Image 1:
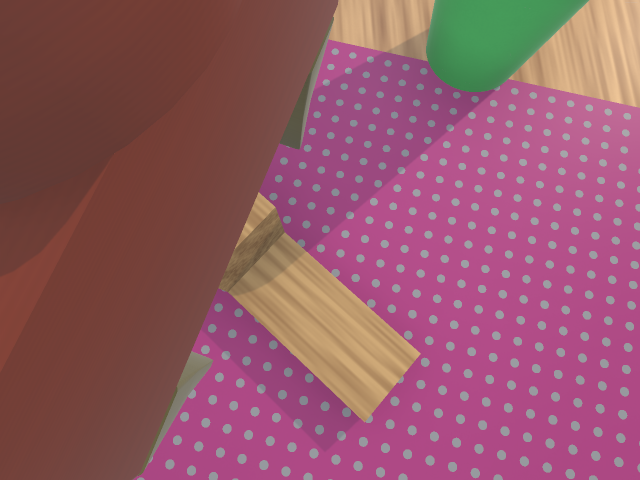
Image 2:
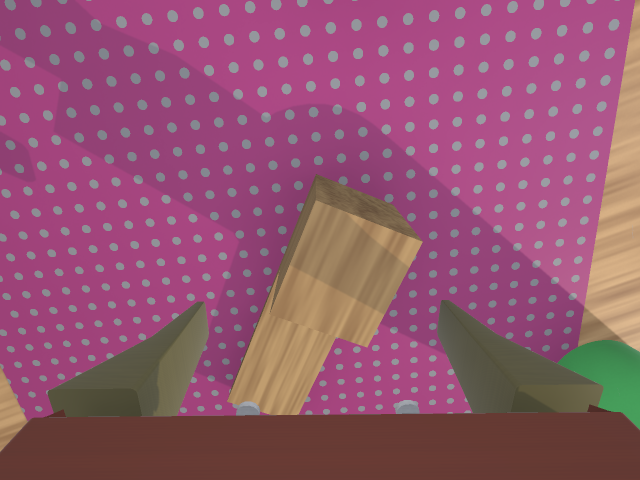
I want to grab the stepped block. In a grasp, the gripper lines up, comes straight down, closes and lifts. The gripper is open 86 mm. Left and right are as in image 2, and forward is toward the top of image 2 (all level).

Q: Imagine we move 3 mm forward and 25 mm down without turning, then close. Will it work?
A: Yes

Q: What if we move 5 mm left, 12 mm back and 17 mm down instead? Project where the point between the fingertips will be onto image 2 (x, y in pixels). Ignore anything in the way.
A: (310, 320)

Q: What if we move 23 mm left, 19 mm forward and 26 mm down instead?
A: (266, 244)
